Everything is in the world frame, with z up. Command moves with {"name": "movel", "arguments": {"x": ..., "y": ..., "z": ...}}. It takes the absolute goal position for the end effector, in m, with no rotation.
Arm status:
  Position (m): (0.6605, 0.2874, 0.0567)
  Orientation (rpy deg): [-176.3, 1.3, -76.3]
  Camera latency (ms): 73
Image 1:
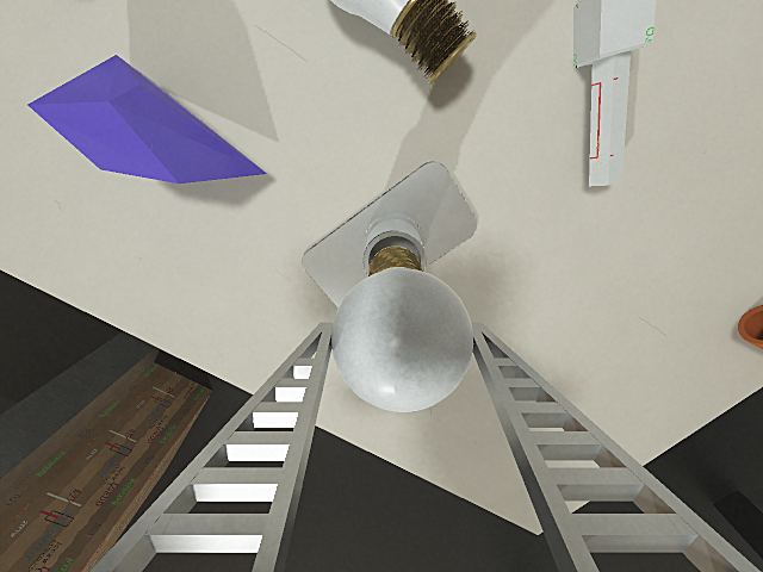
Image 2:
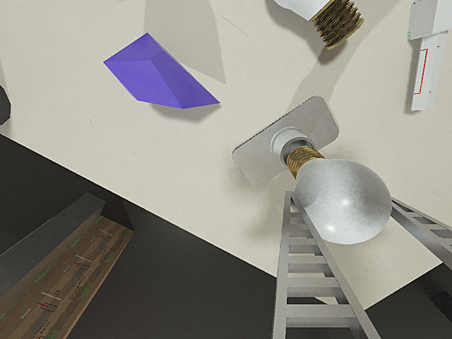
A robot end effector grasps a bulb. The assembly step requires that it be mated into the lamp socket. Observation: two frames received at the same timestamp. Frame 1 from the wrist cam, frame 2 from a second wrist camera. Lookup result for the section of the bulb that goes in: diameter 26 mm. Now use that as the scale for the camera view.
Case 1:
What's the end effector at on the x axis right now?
0.6605

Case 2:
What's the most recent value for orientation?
[-176.3, 1.3, -76.3]

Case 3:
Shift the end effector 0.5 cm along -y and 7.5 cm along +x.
{"name": "movel", "arguments": {"x": 0.7355, "y": 0.2824, "z": 0.0567}}
